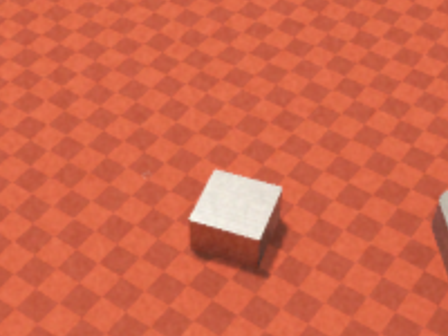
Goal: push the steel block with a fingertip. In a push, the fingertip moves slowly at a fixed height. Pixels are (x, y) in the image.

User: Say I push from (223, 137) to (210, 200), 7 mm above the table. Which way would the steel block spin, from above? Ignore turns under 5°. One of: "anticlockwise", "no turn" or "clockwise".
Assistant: anticlockwise
